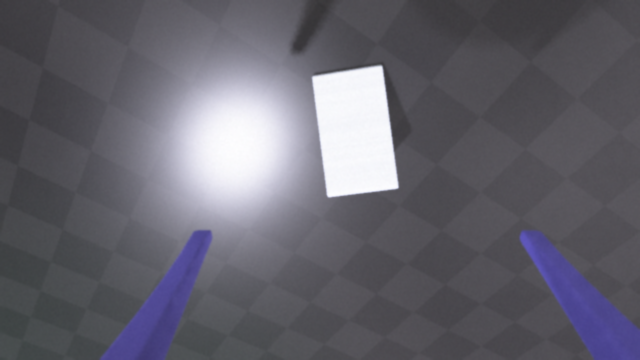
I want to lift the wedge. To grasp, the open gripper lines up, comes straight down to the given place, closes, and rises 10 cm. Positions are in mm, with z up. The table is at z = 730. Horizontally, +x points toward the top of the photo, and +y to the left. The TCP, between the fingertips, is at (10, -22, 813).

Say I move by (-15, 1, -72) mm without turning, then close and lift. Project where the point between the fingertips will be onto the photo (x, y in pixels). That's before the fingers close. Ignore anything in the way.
(349, 168)

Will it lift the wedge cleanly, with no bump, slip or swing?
Yes

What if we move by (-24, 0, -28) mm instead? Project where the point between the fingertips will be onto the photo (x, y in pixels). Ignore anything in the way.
(355, 237)

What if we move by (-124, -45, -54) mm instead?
(419, 341)
